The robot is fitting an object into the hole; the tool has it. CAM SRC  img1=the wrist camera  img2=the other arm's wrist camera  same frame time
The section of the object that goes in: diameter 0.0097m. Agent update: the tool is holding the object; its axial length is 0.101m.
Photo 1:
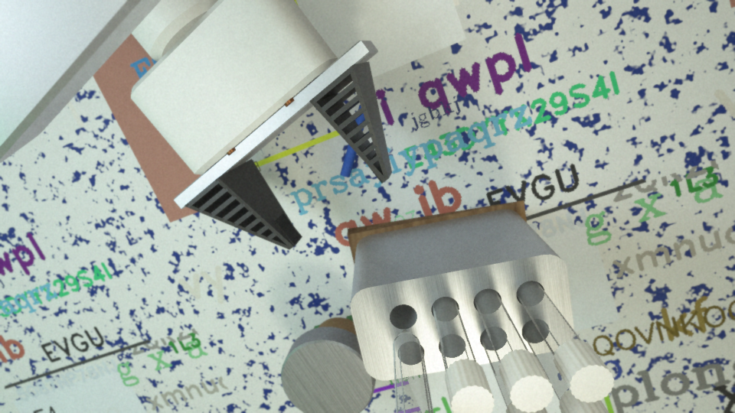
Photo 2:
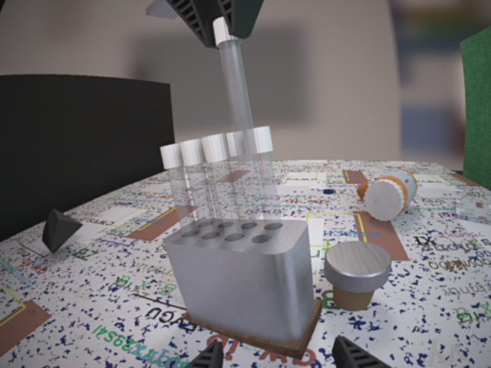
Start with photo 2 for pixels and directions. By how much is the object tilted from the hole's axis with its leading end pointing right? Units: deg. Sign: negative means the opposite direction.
-0.4
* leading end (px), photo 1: x=405, y=332
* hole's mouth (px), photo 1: x=403, y=316
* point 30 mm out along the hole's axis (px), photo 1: x=408, y=361
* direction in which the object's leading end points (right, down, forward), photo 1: [0.02, -0.28, 0.96]
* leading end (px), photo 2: x=257, y=217
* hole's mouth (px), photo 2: x=261, y=238
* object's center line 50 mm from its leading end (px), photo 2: x=241, y=117
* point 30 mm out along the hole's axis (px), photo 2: x=251, y=182
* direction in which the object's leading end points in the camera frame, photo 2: [0.16, 0.96, 0.22]
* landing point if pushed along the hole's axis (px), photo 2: x=261, y=238
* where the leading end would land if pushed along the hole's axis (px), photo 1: x=403, y=316
